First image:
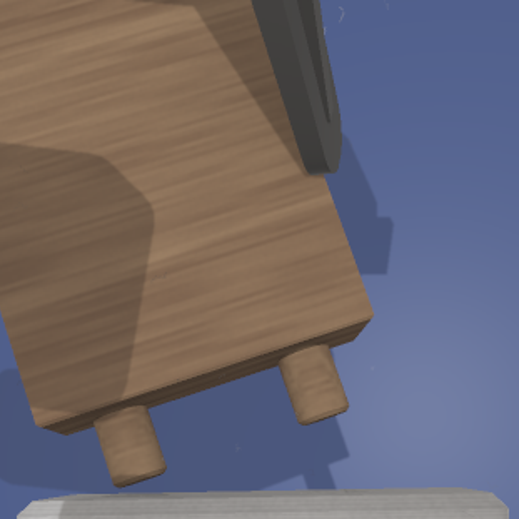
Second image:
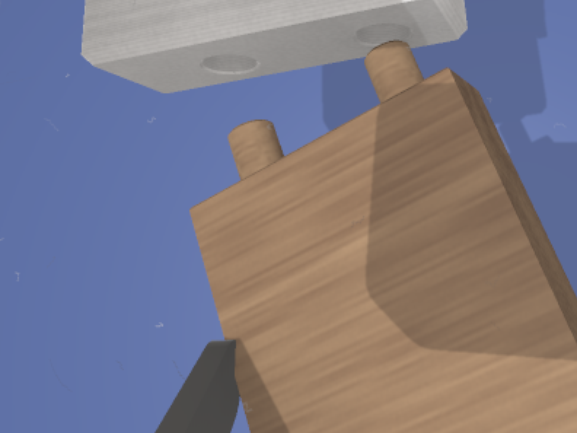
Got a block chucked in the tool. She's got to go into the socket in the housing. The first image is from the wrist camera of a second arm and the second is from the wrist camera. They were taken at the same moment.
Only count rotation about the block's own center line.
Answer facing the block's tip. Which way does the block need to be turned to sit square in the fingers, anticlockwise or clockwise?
anticlockwise
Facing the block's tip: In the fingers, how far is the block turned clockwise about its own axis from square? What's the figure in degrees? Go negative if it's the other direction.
24
